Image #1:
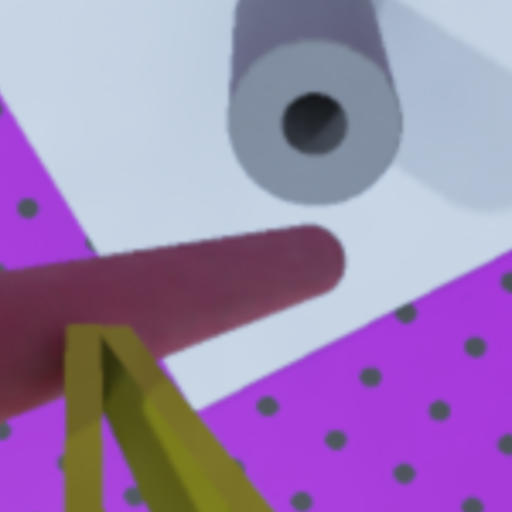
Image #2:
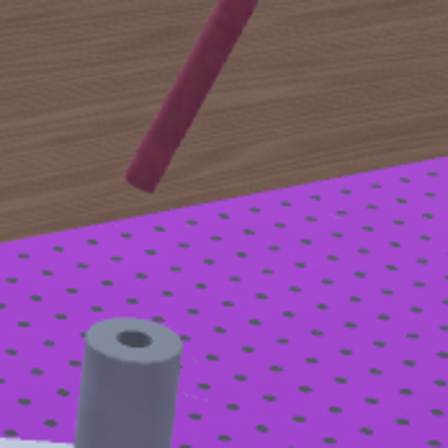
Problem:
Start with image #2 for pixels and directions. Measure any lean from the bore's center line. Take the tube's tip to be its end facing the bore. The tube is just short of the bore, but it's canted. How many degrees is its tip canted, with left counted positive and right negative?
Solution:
+21°
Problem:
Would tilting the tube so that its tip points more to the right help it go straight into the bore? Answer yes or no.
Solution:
yes
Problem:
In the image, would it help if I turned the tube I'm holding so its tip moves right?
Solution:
Yes
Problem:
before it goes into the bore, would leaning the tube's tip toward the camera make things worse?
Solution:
yes
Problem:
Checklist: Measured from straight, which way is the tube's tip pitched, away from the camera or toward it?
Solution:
The tip is pitched 3° toward the camera.
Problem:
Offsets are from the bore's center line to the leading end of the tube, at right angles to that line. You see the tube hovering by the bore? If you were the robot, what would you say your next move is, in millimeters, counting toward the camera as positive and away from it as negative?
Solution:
+3 mm
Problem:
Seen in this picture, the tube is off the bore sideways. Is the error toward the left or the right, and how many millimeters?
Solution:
Toward the left, 3 mm
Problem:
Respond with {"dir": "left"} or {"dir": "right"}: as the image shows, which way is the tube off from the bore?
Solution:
{"dir": "left"}
